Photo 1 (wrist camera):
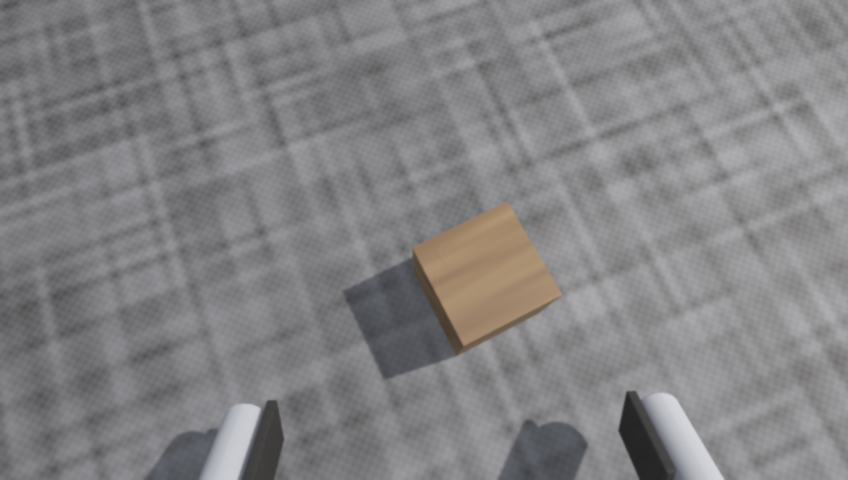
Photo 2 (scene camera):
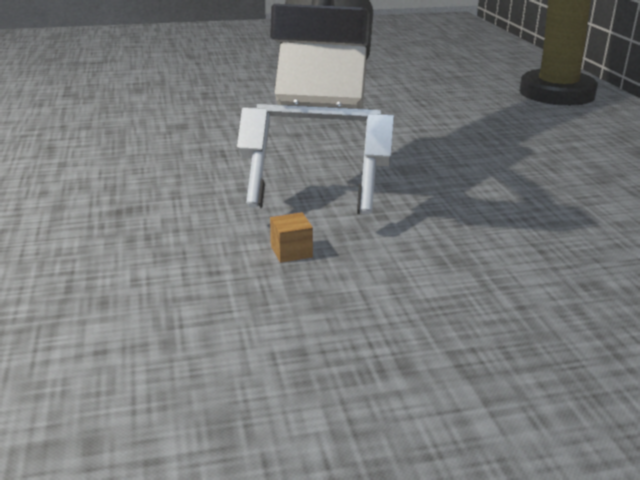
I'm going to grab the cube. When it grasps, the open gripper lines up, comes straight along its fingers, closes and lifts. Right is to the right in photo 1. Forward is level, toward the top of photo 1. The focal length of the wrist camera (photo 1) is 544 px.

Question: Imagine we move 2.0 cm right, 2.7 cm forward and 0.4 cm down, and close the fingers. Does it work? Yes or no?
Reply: Yes
